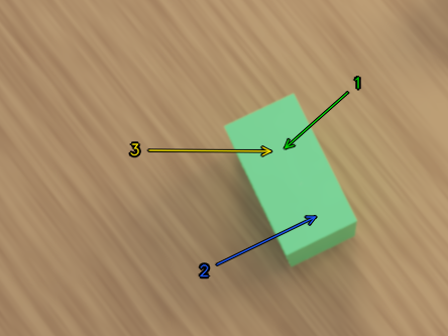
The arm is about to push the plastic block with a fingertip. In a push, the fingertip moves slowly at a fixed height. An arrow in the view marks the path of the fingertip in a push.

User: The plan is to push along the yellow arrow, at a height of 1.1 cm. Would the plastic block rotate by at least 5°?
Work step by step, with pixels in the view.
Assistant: The push goes from [148, 150] to [270, 151].
In the view, it goes mostly right.
The center of mass is at [292, 183]. Projected to the push's height, it's at [293, 187].
The push's line passes above the center of mass.
Pushing right, above the center of mass, turns it clockwise.
Answer: Yes.
